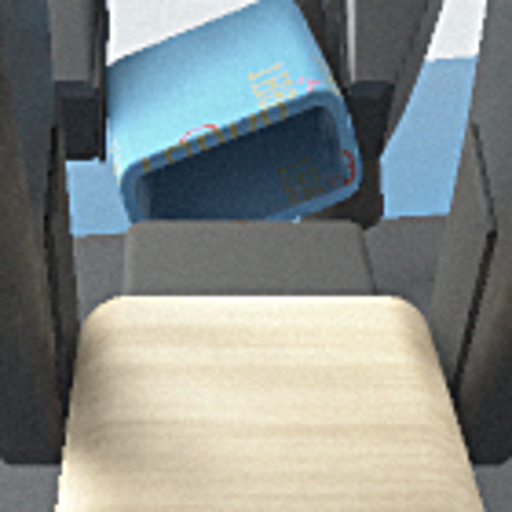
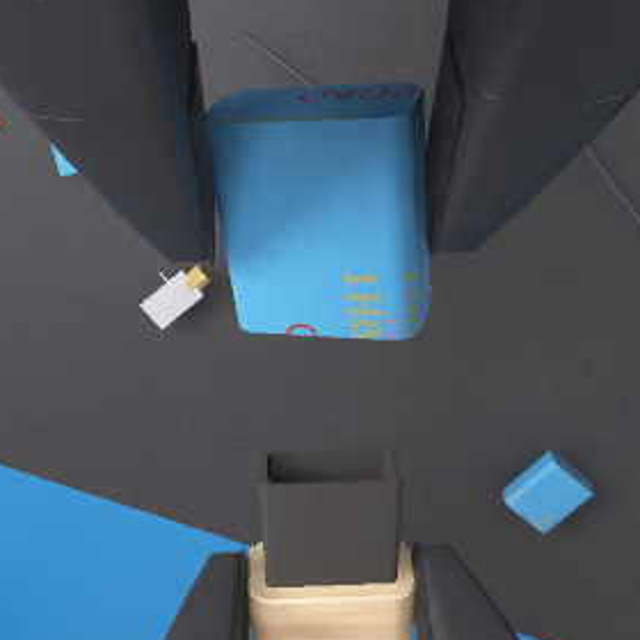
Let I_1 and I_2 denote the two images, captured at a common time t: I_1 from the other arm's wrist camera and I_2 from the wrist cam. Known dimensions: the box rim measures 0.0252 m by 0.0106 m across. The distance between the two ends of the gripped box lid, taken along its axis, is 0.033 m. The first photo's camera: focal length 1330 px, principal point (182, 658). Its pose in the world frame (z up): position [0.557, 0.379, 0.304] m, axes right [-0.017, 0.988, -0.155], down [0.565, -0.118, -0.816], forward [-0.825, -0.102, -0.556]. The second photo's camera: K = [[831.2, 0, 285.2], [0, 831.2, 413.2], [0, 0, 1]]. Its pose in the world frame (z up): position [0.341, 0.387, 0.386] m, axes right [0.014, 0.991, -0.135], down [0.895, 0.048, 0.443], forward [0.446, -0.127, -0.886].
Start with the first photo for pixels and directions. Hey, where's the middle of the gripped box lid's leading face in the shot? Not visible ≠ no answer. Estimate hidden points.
(241, 181)
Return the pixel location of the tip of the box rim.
(243, 269)
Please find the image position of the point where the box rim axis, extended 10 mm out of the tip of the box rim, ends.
(240, 231)
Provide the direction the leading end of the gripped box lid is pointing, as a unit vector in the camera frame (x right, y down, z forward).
[0.11, 0.70, -0.71]
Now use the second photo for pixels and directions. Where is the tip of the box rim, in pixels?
(330, 465)
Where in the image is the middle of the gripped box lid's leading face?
(334, 312)
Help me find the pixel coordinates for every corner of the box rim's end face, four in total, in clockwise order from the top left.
(259, 451), (396, 446), (404, 481), (259, 486)
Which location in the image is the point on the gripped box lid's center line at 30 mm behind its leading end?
(313, 126)
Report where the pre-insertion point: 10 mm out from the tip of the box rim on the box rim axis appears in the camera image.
(330, 418)
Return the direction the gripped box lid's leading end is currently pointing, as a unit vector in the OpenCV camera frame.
[0.13, 0.80, 0.59]
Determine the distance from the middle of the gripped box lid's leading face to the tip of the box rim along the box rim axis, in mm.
29.2 mm
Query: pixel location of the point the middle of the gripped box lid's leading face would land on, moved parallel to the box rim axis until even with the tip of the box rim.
(333, 459)
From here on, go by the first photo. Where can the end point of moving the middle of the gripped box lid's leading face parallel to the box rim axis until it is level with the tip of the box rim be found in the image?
(250, 284)
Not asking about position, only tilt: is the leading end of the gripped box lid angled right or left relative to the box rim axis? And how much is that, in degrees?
right, 6 deg
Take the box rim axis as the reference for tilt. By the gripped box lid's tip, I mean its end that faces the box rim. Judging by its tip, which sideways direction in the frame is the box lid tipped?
Right
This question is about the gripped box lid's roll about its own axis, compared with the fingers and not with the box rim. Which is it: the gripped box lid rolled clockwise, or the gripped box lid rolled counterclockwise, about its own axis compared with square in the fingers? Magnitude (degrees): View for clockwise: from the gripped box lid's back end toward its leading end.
clockwise, 19 deg
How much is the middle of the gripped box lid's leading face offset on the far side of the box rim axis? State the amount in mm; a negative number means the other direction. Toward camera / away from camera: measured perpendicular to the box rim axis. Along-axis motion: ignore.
+1.8
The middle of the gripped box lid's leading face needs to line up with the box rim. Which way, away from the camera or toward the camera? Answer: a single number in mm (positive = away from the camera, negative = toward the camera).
-1.8
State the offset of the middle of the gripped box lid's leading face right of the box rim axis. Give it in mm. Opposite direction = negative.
+0.6
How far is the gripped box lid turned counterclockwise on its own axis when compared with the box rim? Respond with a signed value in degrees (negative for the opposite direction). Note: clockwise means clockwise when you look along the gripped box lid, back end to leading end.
-20
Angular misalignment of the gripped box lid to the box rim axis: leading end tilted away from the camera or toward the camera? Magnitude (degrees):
away, 4 deg
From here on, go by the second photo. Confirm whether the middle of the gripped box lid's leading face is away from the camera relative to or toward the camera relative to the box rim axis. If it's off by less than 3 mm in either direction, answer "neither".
neither
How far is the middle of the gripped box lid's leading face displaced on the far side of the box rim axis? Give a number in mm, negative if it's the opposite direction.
+1.8
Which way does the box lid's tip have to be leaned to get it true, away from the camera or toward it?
Toward
